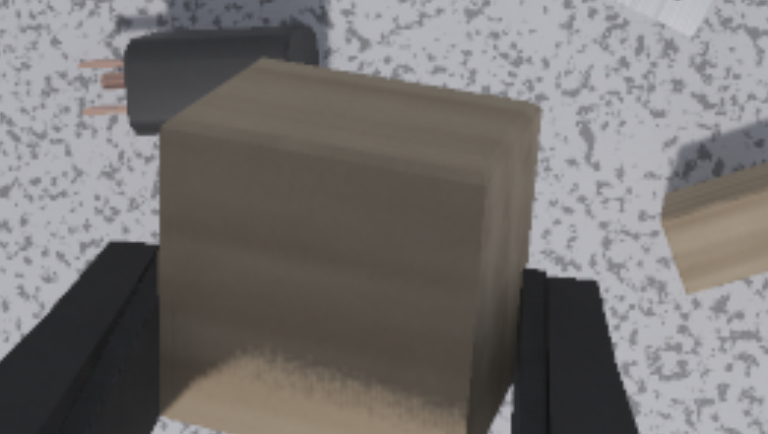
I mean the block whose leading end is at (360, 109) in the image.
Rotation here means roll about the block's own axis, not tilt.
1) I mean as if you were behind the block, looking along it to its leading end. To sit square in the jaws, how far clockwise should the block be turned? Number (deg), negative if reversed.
13
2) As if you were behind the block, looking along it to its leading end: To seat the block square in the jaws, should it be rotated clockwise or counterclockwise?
clockwise
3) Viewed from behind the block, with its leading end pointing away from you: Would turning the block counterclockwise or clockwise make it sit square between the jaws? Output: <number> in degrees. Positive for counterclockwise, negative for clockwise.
-13
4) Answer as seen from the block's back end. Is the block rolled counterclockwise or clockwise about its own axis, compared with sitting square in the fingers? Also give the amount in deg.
counterclockwise, 13°
